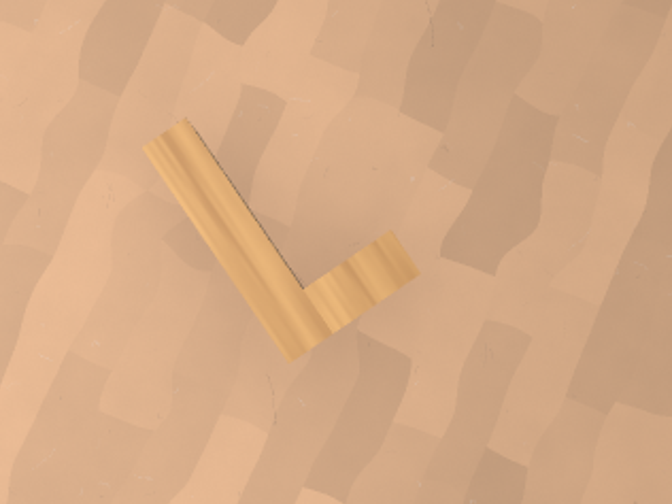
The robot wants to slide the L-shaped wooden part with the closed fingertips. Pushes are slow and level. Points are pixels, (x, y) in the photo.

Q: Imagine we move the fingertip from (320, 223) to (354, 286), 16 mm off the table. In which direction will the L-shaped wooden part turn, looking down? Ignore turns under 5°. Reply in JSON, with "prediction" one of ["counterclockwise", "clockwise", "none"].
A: {"prediction": "clockwise"}
